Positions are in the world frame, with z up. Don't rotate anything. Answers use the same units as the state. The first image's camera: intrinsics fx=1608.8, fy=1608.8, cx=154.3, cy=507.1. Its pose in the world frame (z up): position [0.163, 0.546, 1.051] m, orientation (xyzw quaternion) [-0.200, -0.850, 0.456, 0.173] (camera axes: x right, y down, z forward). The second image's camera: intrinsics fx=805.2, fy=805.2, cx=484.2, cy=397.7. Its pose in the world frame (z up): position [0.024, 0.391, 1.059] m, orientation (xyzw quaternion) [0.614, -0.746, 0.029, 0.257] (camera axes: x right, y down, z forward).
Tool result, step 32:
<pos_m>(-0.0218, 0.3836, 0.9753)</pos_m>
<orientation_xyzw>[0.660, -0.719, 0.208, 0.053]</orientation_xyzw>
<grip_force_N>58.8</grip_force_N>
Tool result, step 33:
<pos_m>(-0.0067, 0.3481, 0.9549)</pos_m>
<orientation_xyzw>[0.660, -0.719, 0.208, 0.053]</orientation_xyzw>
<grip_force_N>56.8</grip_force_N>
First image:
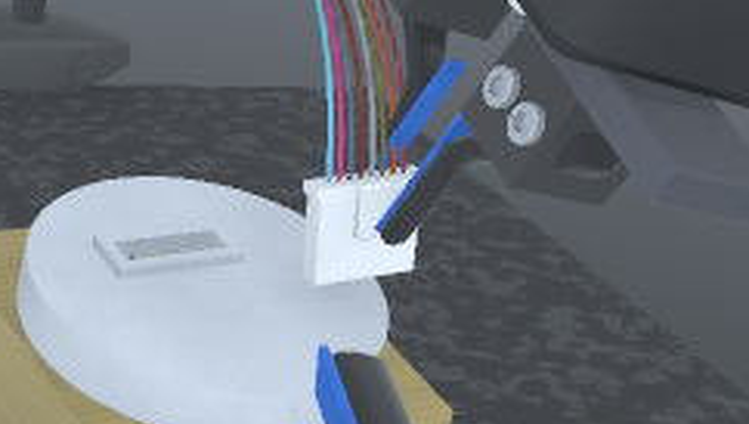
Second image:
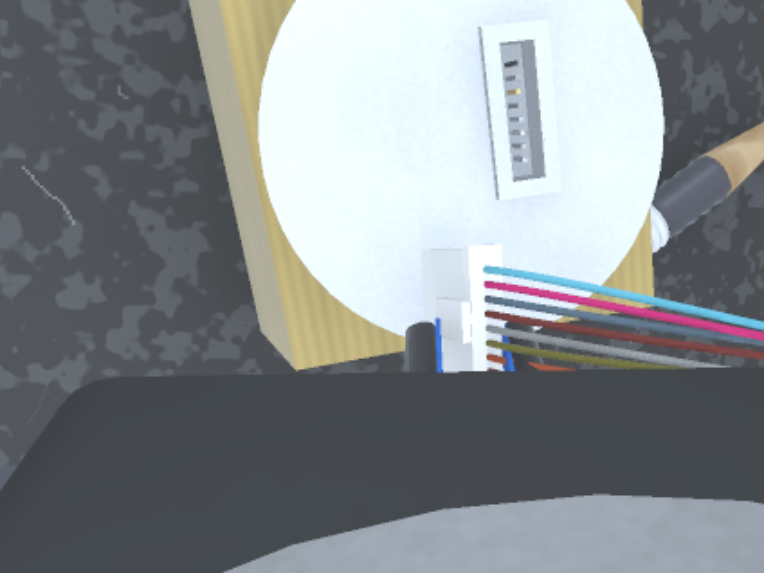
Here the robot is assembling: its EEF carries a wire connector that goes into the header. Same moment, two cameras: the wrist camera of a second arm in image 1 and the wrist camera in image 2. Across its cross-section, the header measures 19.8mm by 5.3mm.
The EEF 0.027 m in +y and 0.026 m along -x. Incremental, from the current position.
(-0.0260, 0.0270, 0.0000)

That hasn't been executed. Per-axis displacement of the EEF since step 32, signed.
(0.0151, -0.0355, -0.0204)
